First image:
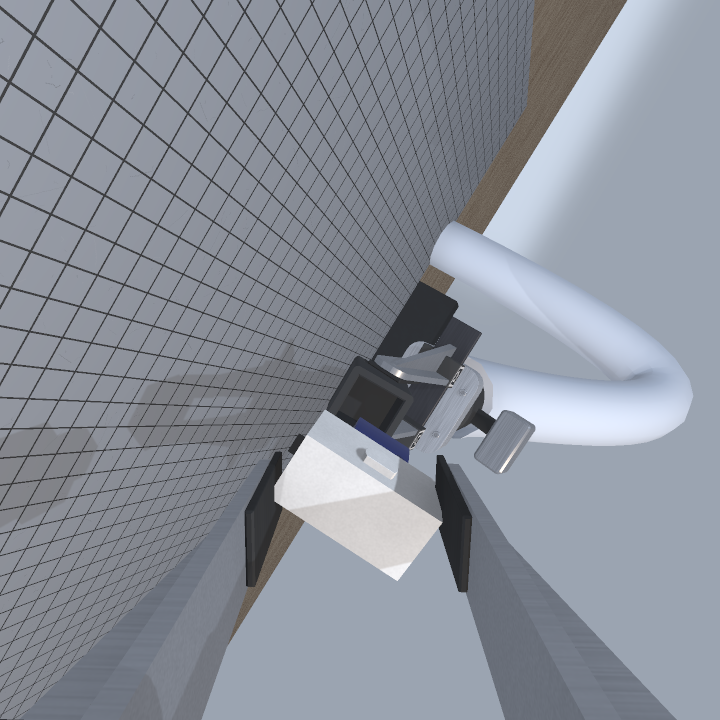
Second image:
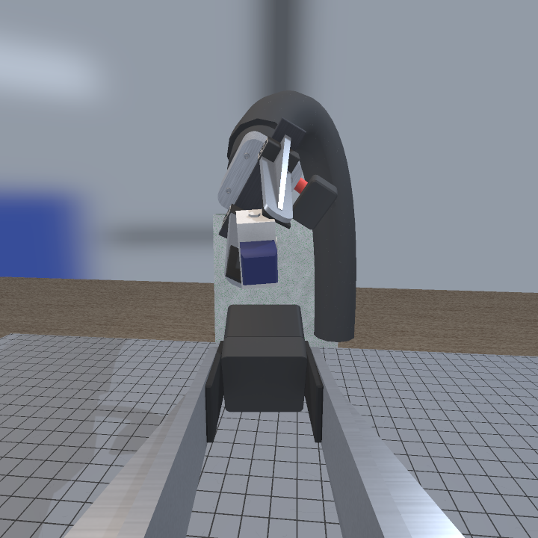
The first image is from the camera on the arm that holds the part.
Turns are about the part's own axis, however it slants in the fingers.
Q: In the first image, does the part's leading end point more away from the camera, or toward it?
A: away
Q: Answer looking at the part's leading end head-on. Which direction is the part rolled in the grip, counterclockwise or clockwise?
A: counterclockwise
